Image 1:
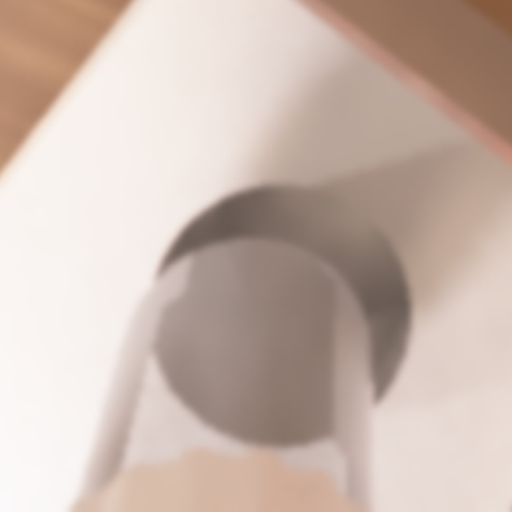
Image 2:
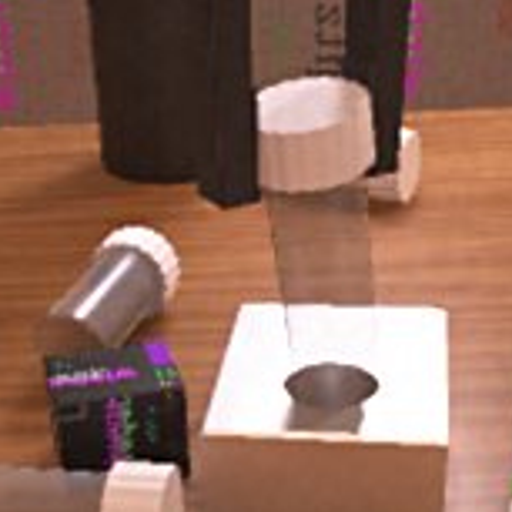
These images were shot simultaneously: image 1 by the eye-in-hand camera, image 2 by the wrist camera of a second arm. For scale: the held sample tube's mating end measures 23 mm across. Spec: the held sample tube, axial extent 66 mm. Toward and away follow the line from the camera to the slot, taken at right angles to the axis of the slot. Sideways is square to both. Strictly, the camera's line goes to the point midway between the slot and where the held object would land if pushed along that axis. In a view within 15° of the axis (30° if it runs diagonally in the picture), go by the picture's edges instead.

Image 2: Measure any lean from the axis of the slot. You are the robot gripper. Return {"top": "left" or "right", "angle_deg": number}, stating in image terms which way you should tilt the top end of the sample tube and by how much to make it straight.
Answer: {"top": "right", "angle_deg": 6.7}
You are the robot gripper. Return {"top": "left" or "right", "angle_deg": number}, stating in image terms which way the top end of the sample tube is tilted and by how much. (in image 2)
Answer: {"top": "left", "angle_deg": 6.7}
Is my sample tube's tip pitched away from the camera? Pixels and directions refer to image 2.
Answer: Yes.
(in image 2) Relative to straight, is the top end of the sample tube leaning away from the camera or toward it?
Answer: It leans 7.5 degrees toward the camera.
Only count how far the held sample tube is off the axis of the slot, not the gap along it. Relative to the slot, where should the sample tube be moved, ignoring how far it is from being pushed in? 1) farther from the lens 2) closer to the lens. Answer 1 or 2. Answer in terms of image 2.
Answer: 2
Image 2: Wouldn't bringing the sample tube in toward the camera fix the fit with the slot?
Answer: Yes
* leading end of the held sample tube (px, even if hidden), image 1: [245, 361]
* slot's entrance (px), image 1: [280, 316]
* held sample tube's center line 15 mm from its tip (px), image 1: [236, 430]
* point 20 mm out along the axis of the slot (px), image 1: [232, 413]
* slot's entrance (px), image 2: [331, 384]
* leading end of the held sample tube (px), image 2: [335, 353]
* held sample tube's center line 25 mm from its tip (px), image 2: [324, 266]
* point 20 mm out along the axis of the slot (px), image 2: [332, 312]
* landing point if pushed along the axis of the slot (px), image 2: [334, 381]
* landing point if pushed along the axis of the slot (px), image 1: [263, 324]
